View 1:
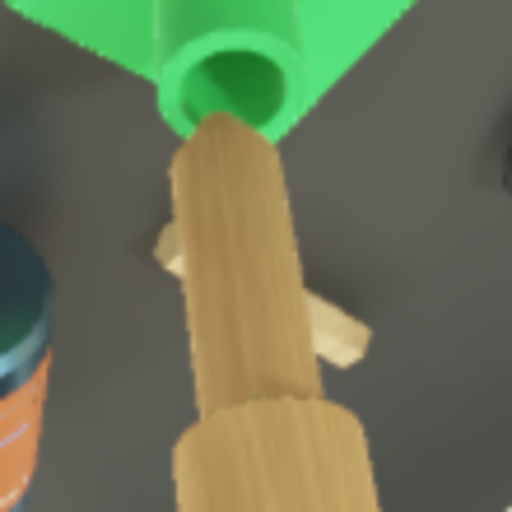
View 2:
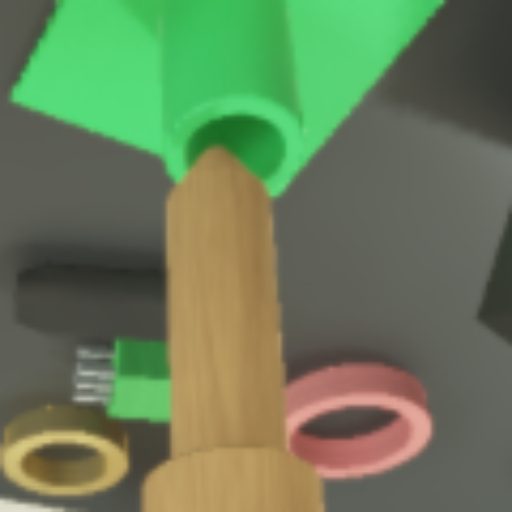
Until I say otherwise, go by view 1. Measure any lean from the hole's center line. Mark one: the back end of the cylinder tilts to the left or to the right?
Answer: right
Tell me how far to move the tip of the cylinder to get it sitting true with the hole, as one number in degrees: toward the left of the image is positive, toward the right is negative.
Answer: -3°
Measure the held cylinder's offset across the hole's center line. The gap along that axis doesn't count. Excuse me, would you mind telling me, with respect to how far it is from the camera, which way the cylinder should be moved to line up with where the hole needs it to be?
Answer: Nearer the camera
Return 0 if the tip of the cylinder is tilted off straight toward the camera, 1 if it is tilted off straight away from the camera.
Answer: 0
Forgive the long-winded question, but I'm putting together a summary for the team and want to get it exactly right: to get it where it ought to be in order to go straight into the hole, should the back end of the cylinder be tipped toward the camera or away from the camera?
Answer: Toward
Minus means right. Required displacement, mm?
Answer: -2 mm
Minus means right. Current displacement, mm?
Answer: 2 mm
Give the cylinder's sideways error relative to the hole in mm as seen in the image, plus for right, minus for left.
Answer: -2 mm
